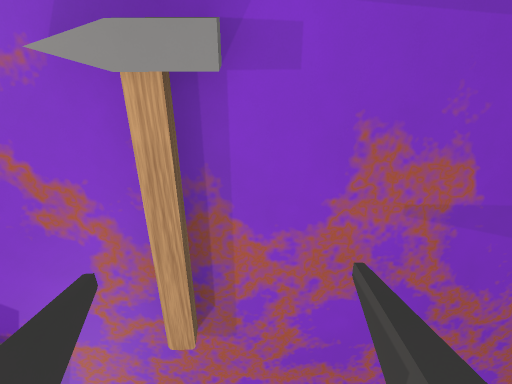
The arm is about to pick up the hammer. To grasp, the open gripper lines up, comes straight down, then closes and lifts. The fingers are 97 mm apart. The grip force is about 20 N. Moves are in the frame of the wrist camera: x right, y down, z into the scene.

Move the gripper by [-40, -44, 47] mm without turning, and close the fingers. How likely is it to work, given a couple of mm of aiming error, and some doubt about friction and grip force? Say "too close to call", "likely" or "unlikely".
too close to call

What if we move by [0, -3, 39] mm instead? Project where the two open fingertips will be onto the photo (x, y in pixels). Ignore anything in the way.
[133, 253] and [330, 245]

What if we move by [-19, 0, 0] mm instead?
[46, 279] and [304, 268]

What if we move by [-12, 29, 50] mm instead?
[117, 310] and [303, 302]
